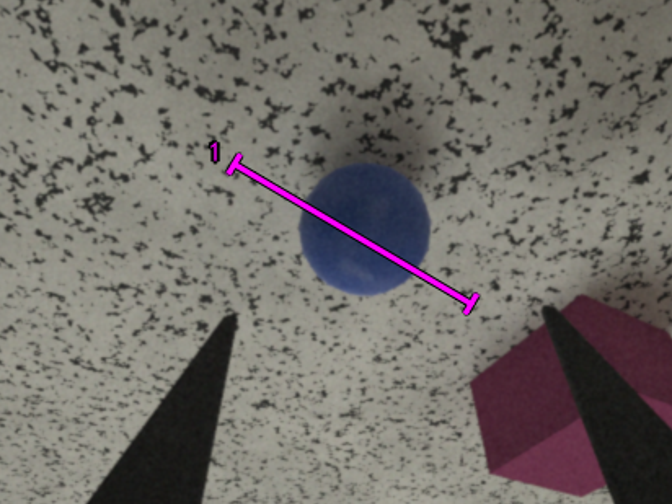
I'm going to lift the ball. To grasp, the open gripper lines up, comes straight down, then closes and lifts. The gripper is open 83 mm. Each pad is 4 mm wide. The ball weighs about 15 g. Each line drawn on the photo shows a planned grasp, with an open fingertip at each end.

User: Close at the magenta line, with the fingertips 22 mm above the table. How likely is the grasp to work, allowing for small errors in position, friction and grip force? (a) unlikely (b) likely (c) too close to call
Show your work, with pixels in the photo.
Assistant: Open fingertips: (234, 164) and (471, 303)
Way in: clear.
The fingers overlap it by 14 mm from their tips.
Width at the pads: 35 mm
Once gripped, the pads press on it about 10° from head-on.
Weight: about 15 g
Center of mass: (364, 228), 1 mm horizontally from the middle of where it's gripped
The pads can hold that.
Answer: b
